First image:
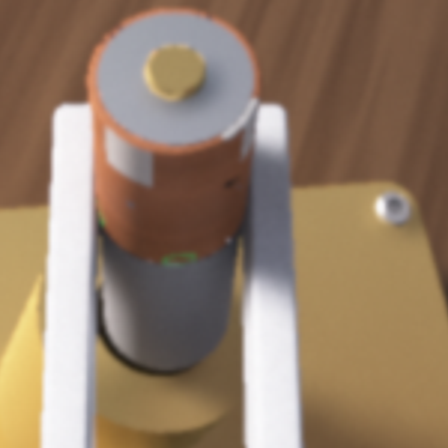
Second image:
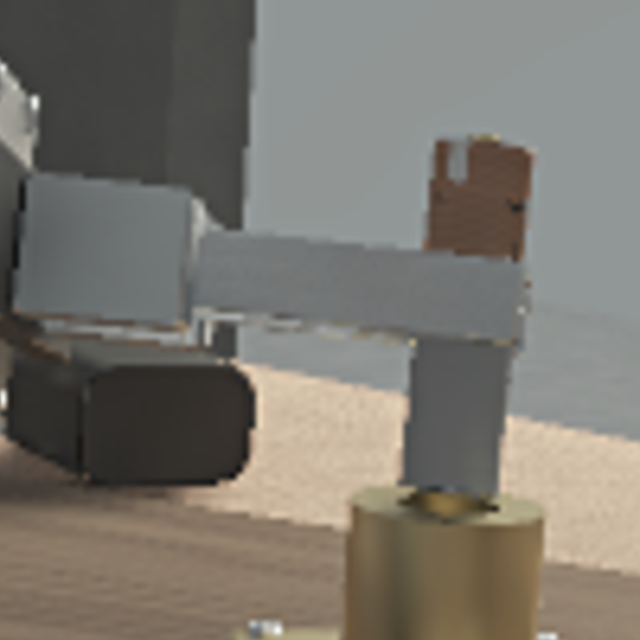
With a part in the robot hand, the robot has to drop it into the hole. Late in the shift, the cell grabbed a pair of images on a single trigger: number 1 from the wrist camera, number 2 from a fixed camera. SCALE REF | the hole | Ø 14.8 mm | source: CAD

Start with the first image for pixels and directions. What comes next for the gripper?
Tilt the part's back end 14 degrees right, pivoting on its lower end. Move the part 0.9 mm left. Then slide it straight in.
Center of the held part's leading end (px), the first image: (167, 313)
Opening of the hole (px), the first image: (155, 316)
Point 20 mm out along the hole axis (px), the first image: (203, 248)
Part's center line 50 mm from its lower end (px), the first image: (175, 76)
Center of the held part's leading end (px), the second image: (447, 493)
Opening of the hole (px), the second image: (448, 504)
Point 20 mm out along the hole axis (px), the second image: (458, 366)
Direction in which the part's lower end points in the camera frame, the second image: [-0.10, 0.99, -0.02]
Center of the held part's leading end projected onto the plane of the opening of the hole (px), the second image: (446, 505)
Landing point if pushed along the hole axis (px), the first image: (163, 318)
